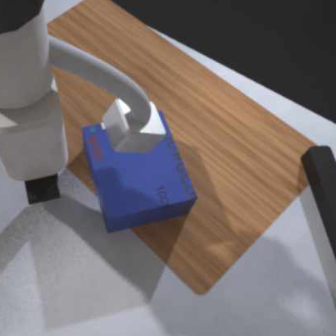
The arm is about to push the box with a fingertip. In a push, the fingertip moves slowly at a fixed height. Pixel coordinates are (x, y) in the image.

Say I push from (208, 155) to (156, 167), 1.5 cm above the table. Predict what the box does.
It slides along with almost no turn.

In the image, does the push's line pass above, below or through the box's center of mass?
Through it

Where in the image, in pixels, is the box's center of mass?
(135, 170)
